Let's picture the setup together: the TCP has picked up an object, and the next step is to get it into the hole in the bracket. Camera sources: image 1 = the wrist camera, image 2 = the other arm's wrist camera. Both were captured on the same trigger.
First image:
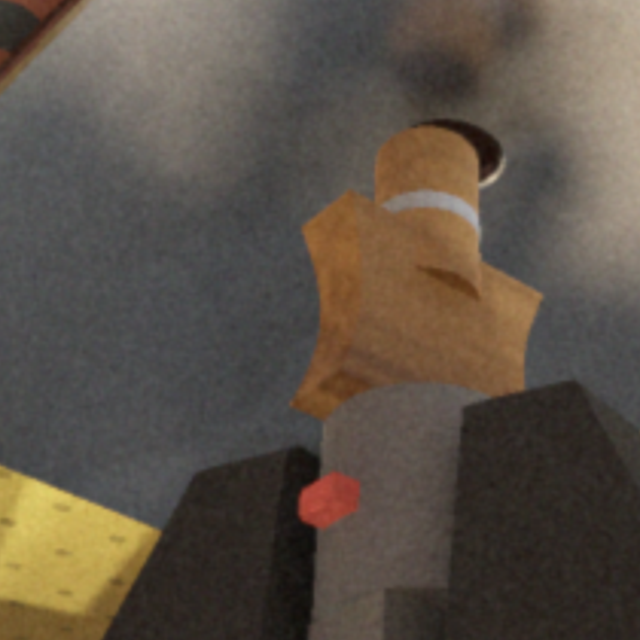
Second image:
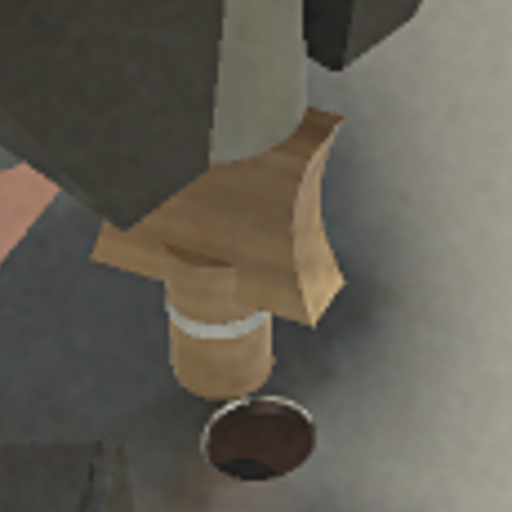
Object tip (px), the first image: [427, 160]
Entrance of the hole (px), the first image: [448, 156]
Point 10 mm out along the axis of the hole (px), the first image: [437, 273]
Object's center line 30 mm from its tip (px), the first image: [421, 565]
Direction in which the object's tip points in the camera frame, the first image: [0.01, -0.84, 0.54]
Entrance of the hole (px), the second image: [259, 437]
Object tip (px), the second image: [223, 366]
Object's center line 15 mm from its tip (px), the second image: [212, 191]
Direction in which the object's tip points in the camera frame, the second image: [-0.04, 0.71, 0.71]
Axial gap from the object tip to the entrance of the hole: 3.6 mm
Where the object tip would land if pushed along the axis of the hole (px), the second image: [228, 402]
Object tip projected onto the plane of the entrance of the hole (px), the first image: [431, 118]
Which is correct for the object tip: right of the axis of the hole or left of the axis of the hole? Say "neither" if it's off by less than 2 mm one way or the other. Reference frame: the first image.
neither
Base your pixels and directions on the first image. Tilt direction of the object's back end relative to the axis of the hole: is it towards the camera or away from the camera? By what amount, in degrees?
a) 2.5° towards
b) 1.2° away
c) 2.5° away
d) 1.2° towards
a
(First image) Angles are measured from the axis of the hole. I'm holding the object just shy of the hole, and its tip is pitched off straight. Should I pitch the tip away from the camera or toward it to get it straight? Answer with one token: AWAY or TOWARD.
TOWARD
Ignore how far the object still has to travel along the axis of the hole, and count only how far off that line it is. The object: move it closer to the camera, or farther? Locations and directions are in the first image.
Farther
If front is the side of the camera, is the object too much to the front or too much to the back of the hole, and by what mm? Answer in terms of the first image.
Too much to the front, 3.8 mm.
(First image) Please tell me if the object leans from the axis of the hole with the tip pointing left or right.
Left
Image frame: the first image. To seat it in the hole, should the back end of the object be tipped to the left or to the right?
left
